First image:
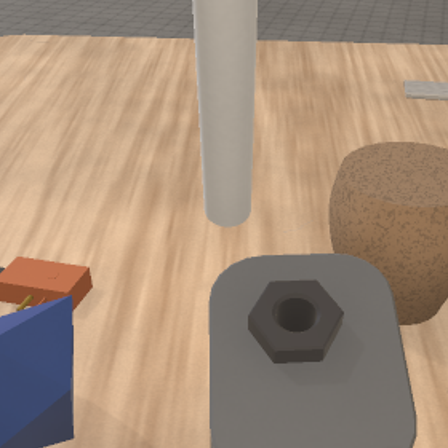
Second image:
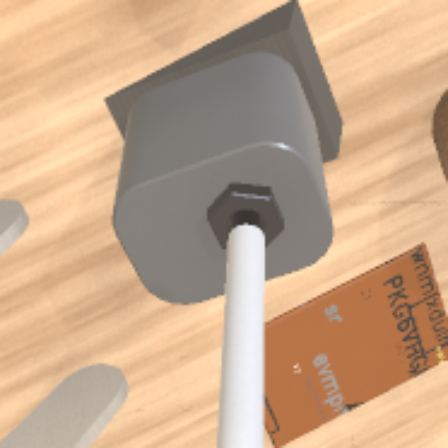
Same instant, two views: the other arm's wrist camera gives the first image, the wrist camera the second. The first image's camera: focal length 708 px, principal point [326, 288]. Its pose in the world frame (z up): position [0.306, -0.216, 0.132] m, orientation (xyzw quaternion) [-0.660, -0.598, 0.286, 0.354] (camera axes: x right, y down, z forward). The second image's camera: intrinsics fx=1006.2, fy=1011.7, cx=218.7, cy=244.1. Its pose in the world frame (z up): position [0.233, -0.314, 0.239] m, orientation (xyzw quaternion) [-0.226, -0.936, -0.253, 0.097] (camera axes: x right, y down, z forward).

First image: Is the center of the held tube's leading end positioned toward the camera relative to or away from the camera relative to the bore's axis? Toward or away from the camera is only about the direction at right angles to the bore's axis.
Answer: Away
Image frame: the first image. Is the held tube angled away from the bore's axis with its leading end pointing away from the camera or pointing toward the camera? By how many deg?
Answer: Away, 3 degrees
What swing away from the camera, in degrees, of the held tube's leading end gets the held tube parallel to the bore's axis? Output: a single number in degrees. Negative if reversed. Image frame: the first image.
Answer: -3
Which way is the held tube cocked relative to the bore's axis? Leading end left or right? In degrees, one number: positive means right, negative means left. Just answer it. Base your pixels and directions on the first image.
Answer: -1
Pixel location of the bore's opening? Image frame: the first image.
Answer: [296, 312]
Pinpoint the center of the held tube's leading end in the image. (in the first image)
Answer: [227, 208]
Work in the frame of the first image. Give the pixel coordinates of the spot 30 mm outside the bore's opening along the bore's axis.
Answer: [307, 191]
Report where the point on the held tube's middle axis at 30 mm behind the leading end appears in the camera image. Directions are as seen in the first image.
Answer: [225, 36]
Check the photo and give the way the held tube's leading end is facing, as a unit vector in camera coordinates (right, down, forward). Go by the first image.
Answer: [-0.11, 0.54, 0.84]
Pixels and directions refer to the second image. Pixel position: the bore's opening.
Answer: [246, 224]
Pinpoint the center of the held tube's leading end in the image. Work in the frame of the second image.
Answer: [246, 239]
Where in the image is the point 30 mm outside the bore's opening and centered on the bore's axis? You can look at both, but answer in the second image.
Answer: [249, 312]
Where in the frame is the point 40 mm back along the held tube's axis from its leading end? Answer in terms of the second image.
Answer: [241, 393]
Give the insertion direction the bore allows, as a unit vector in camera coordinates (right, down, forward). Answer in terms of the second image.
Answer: [0.00, -0.56, 0.83]
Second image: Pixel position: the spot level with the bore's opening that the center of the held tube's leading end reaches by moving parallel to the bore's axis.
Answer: [244, 177]
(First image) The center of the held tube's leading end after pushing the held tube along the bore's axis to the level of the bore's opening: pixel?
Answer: [231, 297]
